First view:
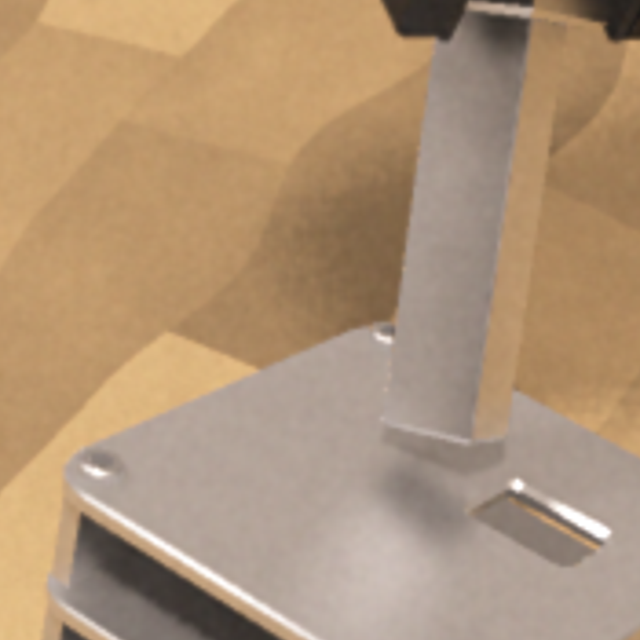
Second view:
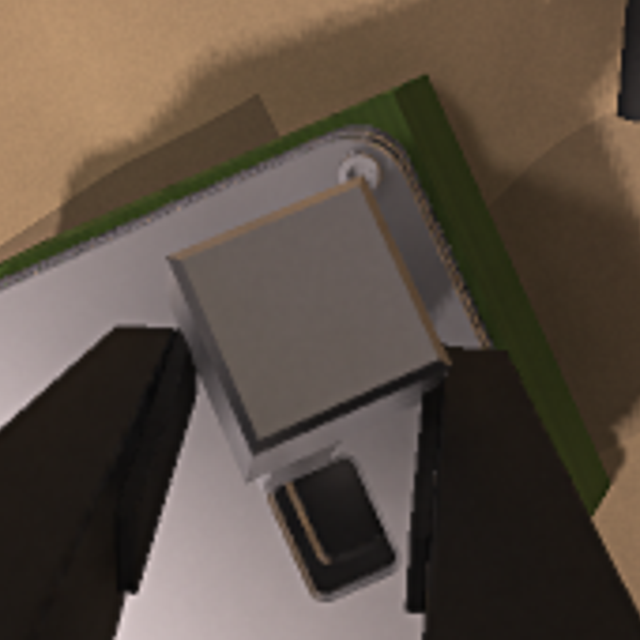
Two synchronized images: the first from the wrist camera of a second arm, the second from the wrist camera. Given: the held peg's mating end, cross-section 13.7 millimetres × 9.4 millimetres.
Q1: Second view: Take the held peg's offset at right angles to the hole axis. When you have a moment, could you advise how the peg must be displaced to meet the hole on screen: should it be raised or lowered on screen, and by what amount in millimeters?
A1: Lowered, 14.4 mm

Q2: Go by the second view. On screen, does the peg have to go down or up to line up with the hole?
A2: Down
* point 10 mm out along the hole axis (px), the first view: (558, 457)
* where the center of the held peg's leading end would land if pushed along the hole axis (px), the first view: (434, 468)
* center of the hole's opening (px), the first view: (538, 522)

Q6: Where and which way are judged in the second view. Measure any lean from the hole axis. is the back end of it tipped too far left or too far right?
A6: right

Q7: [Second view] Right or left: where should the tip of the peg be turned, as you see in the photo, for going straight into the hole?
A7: right

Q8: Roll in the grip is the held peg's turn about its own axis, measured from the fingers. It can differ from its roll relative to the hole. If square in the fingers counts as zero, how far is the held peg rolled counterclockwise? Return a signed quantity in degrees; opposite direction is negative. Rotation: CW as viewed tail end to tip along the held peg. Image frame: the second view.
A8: 29
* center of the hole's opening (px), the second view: (334, 528)
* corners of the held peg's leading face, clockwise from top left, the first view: (386, 425), (420, 422), (500, 441), (468, 445)
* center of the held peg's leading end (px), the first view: (443, 433)
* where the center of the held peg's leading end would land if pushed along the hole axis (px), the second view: (276, 418)
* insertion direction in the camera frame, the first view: [-0.22, 0.82, 0.54]
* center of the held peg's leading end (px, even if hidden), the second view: (273, 427)
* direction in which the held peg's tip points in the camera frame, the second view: [-0.13, 0.31, 0.94]

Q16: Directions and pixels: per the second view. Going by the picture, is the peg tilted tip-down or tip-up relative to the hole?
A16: tip-down

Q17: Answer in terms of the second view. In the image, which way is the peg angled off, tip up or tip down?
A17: Tip down
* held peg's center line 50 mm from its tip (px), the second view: (294, 360)
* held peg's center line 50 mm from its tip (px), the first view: (499, 41)
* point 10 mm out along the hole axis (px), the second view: (330, 550)
